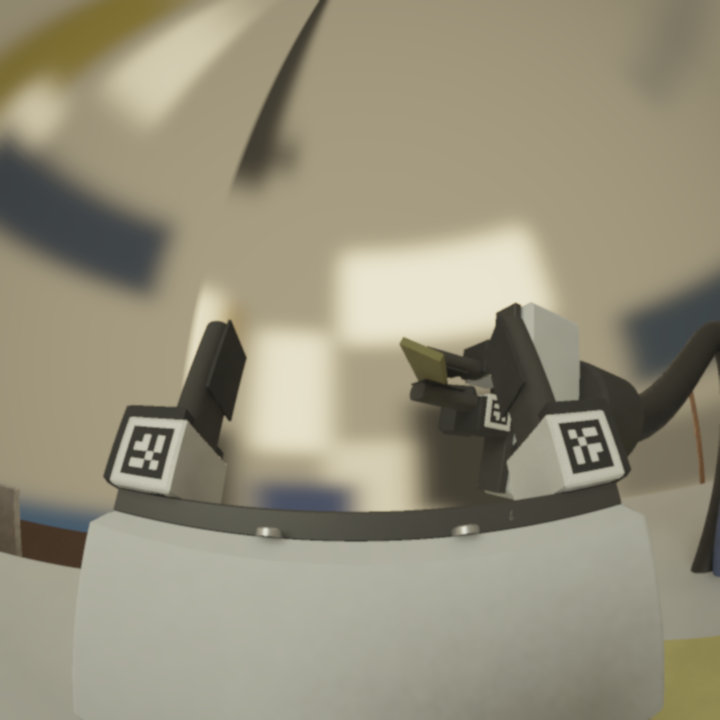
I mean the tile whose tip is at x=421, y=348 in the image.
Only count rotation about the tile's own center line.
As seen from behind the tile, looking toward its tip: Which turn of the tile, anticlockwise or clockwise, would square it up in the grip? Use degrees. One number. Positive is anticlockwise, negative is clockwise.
-19
